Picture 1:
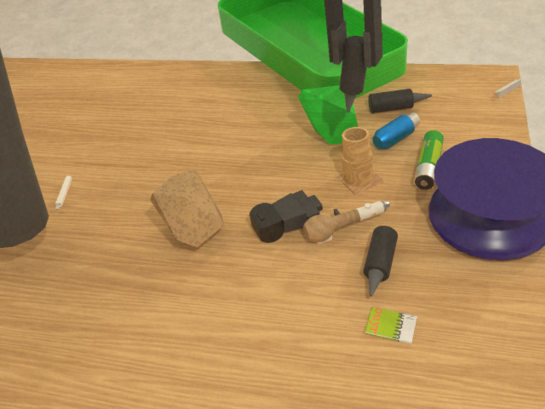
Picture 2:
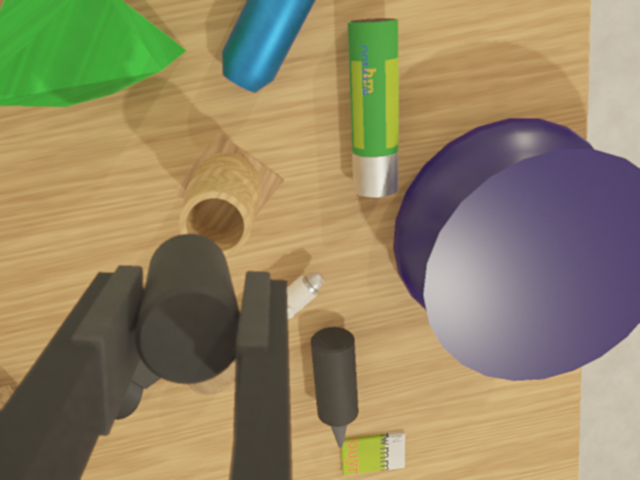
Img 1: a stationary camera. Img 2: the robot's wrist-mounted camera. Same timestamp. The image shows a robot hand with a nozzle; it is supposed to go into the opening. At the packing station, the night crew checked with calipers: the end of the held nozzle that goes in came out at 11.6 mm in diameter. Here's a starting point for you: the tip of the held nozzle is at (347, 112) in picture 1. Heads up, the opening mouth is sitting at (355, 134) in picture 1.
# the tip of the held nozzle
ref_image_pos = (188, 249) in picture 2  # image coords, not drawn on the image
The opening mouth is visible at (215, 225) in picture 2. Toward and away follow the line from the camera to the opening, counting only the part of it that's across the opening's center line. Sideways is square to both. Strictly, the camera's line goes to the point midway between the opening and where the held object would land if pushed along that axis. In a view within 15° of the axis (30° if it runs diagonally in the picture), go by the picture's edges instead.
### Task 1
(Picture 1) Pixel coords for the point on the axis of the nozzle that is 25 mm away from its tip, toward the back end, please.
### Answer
(351, 85)

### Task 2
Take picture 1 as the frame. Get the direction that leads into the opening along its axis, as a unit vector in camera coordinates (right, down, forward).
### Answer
[0.14, 0.77, 0.63]

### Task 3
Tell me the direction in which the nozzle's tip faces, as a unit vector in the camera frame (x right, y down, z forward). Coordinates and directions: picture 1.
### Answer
[-0.06, 0.81, 0.59]

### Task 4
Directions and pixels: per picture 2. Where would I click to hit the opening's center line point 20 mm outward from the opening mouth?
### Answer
(208, 248)

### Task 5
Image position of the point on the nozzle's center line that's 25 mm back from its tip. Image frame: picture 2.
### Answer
(189, 275)

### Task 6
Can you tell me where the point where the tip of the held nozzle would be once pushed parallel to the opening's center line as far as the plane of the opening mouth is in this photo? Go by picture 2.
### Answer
(198, 224)

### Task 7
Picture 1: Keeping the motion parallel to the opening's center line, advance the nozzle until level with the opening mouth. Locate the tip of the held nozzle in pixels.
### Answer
(349, 133)

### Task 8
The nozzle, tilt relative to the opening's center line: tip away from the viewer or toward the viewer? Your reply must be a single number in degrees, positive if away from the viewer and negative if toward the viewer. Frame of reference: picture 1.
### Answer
-4

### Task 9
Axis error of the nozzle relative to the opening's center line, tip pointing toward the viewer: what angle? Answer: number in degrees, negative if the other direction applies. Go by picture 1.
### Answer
4

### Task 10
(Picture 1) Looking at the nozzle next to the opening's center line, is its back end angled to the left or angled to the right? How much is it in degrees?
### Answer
11° right

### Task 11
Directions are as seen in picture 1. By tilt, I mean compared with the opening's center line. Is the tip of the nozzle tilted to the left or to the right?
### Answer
The tip is tilted to the left.

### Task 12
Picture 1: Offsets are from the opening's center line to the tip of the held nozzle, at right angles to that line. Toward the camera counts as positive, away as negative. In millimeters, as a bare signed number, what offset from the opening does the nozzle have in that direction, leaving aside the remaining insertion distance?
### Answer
-2.3

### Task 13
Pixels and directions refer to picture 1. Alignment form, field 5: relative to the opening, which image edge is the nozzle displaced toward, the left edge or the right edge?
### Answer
Left edge

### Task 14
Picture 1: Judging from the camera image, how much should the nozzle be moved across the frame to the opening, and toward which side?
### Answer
5.1 mm toward the right
